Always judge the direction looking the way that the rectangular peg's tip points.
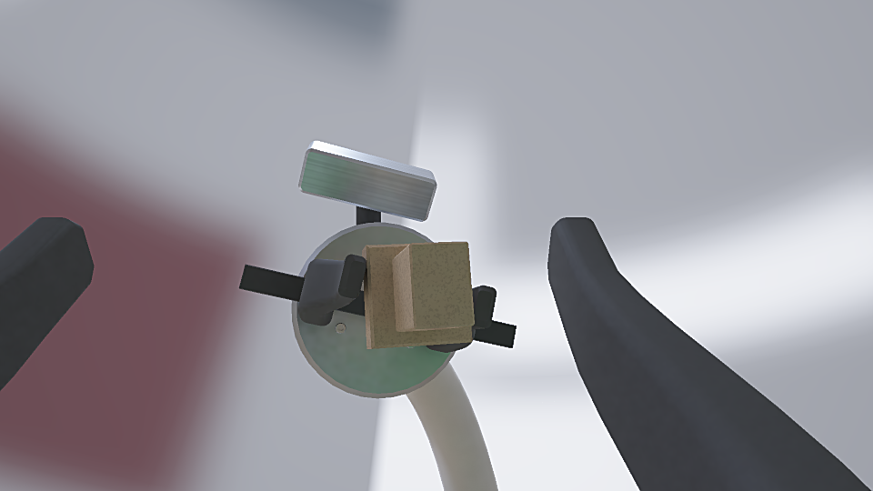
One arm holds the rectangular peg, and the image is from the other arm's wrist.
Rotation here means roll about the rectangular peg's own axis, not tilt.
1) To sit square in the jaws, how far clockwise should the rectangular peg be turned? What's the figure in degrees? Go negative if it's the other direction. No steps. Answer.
-16
